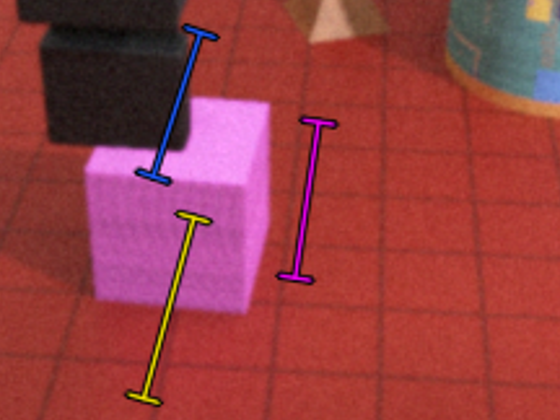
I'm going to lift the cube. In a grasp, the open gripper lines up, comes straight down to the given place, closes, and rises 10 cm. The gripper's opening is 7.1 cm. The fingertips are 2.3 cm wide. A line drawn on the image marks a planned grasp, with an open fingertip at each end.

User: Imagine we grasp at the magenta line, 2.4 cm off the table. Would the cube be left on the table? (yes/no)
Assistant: yes
